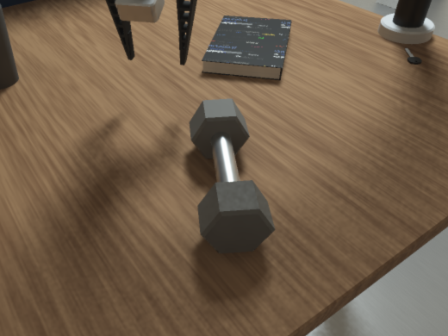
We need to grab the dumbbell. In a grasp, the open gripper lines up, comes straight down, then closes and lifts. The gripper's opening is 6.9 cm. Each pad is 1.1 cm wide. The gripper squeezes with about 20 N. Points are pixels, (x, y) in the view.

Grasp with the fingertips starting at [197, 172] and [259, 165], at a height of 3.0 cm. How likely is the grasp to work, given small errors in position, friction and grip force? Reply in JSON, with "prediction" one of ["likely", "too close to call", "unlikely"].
{"prediction": "too close to call"}
